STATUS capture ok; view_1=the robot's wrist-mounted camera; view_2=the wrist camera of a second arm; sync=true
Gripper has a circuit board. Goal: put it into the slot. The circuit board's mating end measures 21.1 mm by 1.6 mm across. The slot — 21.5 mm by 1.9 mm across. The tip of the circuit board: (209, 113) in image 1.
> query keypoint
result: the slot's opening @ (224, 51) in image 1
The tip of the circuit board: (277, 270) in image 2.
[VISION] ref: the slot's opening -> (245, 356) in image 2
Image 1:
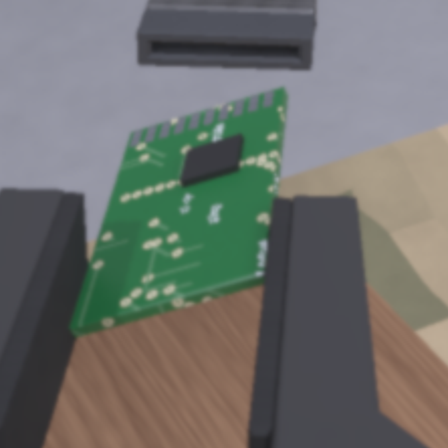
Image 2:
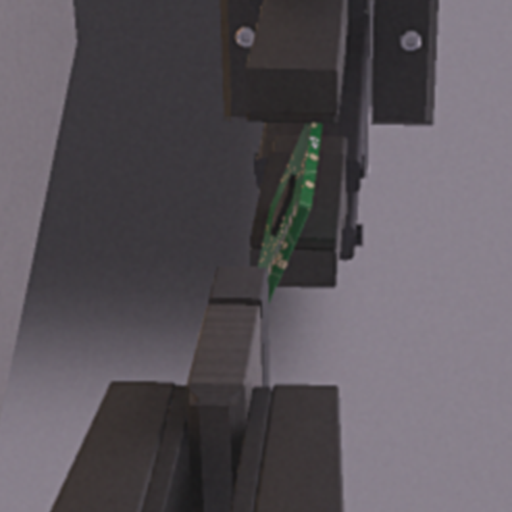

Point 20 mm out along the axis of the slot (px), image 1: (208, 129)
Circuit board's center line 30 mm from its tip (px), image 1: (176, 269)
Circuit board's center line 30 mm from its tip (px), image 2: (294, 170)
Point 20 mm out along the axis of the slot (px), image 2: (262, 269)
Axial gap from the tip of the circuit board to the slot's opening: 19.6 mm
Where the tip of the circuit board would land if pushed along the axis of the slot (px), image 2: (262, 355)
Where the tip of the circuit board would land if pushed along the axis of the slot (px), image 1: (225, 39)
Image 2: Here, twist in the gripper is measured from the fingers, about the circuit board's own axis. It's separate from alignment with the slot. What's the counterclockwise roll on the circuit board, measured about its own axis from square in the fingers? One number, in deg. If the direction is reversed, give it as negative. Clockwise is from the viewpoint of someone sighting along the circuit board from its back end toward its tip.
21.0
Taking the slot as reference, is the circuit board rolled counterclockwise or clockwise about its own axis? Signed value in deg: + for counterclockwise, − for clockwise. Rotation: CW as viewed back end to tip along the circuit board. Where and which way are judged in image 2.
21.0
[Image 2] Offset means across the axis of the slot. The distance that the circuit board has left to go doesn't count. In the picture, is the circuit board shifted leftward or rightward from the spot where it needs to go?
It's shifted rightward.
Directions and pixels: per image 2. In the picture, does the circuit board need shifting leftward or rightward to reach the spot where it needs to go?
It needs shifting leftward.
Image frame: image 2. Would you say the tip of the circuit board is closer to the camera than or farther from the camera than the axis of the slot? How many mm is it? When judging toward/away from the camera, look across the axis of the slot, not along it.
Closer, 0.5 mm
